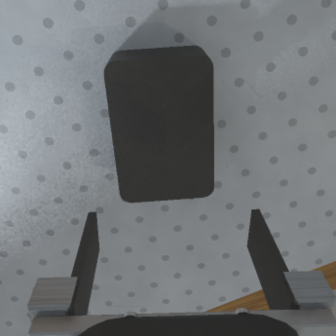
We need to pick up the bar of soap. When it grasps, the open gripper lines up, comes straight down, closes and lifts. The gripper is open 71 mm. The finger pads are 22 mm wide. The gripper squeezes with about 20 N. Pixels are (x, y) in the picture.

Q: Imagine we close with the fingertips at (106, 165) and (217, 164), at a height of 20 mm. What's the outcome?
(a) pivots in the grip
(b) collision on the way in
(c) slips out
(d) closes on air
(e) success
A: e
